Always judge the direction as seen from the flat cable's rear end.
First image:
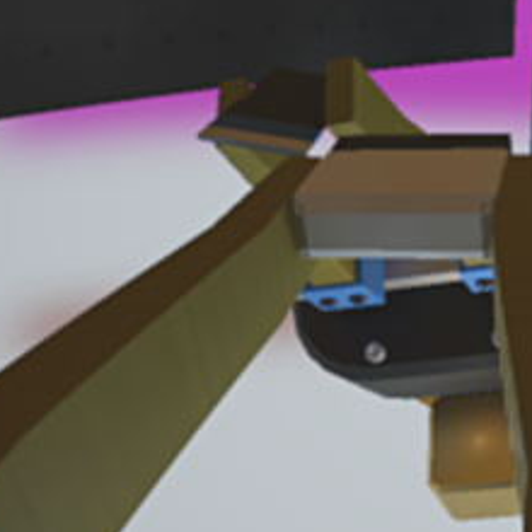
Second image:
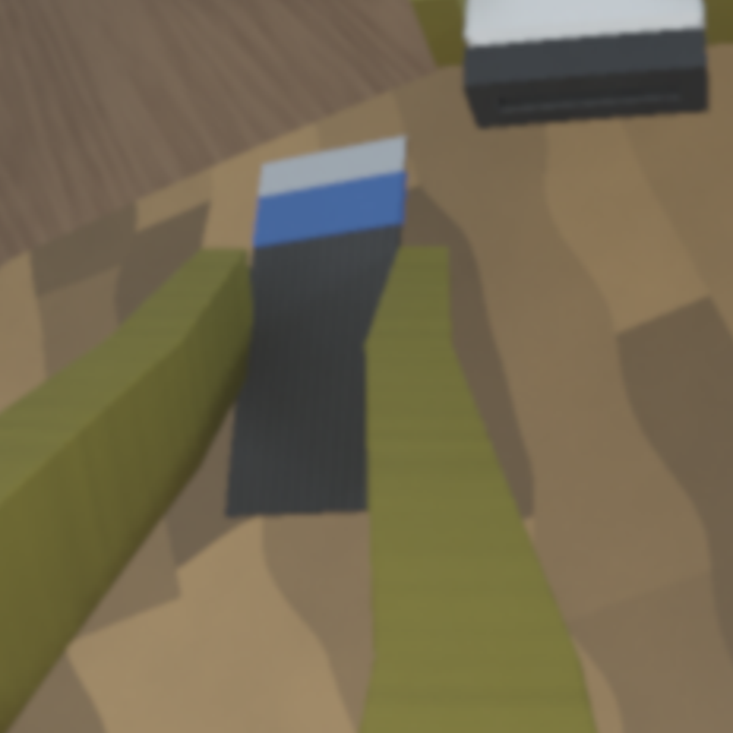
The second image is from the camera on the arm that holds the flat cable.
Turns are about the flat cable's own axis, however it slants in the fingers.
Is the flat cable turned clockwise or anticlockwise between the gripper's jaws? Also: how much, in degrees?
Anticlockwise, 19°

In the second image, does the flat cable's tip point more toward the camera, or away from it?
Away
